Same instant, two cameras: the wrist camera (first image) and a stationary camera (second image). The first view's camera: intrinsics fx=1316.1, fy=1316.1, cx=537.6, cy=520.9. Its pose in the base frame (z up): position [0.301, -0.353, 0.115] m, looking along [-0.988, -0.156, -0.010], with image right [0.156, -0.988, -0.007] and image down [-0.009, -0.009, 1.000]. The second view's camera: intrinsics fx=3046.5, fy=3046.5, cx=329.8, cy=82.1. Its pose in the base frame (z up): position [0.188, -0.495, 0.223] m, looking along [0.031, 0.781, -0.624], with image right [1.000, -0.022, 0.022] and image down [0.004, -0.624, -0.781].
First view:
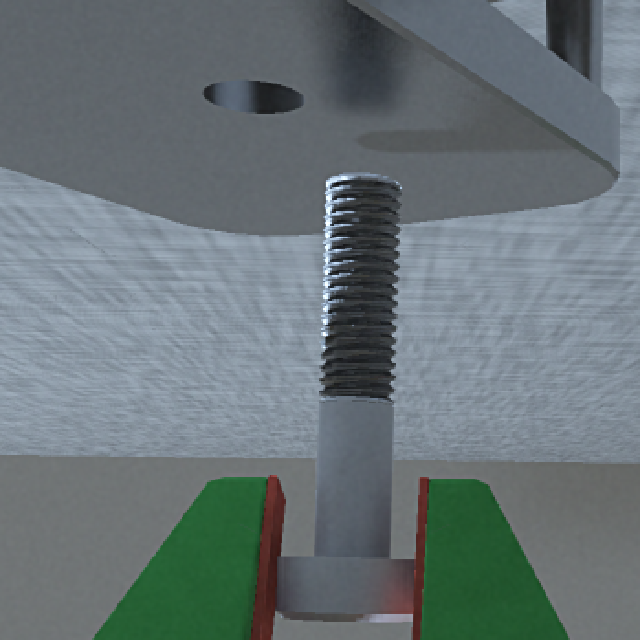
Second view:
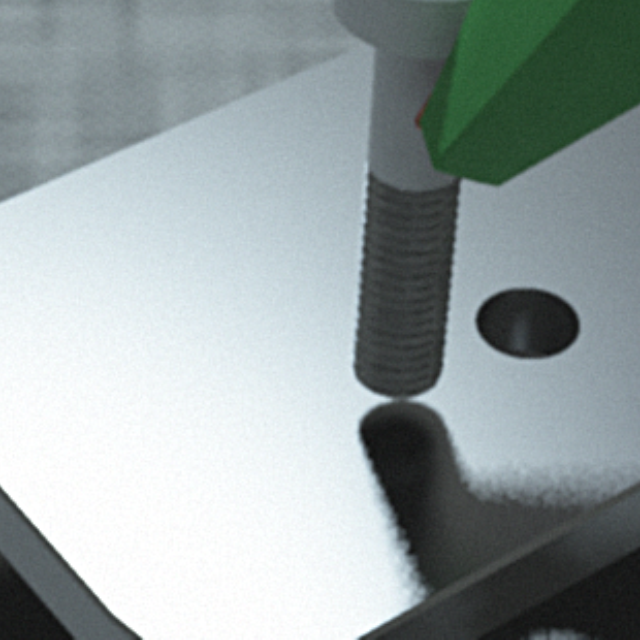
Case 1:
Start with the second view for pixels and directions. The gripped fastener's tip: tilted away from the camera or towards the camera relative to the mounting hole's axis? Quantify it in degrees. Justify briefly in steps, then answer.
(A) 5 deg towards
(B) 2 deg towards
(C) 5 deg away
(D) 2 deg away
If it were straight, the gripped fastener would be seen about 46° from end-on
It's seen about 48° from end-on
Its back end leans 48 - 46 = 2° away from the camera, so its tip points towards the camera
Final answer: B

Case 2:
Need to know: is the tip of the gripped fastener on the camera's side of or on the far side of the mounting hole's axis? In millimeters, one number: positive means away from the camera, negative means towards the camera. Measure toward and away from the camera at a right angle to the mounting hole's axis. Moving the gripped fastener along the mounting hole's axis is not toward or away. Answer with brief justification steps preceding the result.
The second view: tip at (396, 370), mounting hole at (527, 323)
The first view: tip at (363, 183), mounting hole at (254, 97)
Let g be the gap along the axis, d the offset away from the second view's camera, and s the offset to the right in the second view
s ≈ -8.3 mm
In the second view it looks -3.7 mm out along the axis: 0.73 g + 0.68 d + 0.02 s = -3.7
In the first view it looks 8.3 mm across the axis (right is positive): -1.0 d + 0.04 s = 8.3
Solving: g = 3.2 mm, d = -8.6 mm
Final answer: -8.6

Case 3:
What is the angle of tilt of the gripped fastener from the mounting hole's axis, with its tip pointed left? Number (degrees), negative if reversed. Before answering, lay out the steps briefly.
Tip at (396, 370)
20 mm back along its center line: (417, 123)
If it were straight, that would be at (408, 128)
The difference has a component of 8.1 px right
At about 16.73 px/mm, that's 8.1 / 16.73 = 0.5 mm
Its back end leans asin(0.5 / 20) = 1° that way, so its tip points left
Final answer: 1
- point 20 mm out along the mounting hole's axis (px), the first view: (251, 384)
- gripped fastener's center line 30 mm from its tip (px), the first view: (351, 570)
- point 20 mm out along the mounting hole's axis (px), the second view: (547, 88)
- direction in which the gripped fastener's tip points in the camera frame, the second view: [-0.05, 0.80, 0.60]
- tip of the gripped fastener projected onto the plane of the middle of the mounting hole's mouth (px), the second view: (394, 406)
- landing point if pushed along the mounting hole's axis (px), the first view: (364, 142)
